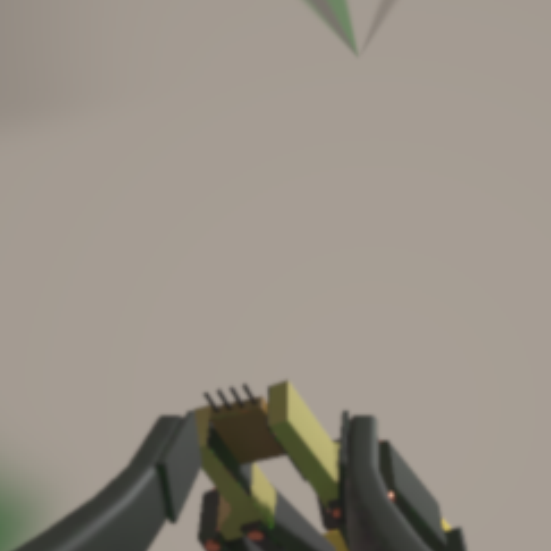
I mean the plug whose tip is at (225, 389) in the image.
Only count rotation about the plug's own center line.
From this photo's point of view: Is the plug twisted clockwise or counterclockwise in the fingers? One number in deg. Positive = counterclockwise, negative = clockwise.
-1
